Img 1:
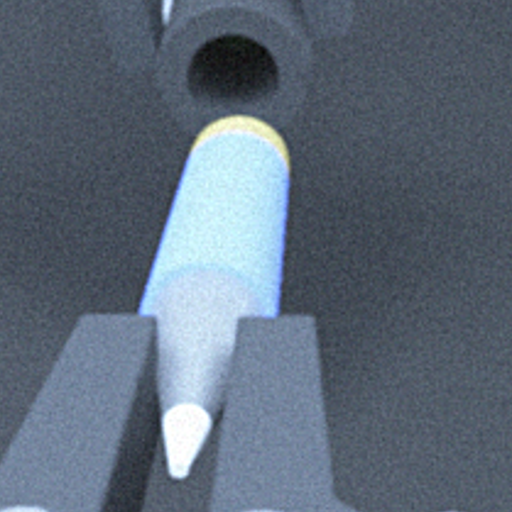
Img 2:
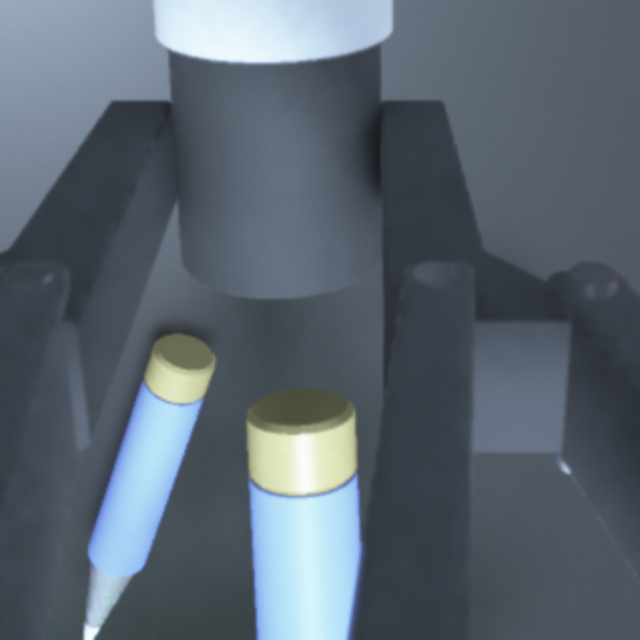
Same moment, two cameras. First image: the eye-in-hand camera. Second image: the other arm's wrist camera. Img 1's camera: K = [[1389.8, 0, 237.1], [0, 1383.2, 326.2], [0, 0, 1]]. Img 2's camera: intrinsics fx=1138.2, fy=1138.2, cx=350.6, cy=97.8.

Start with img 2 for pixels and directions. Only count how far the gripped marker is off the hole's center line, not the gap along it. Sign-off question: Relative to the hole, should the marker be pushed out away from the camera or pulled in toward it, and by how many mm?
In toward the camera, 3.7 mm
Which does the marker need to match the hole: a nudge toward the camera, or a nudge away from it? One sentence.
It needs a nudge toward the camera.
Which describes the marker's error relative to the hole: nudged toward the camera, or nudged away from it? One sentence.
It's nudged away from the camera.
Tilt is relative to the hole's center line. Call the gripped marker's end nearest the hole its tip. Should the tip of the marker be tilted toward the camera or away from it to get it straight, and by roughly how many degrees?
Toward the camera, 11°
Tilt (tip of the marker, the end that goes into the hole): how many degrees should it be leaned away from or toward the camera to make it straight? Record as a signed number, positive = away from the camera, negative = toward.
-11°
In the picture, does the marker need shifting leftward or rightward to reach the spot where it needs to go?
It needs shifting leftward.
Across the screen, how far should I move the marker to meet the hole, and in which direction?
2.1 mm to the left
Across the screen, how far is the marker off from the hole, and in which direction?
2.1 mm to the right
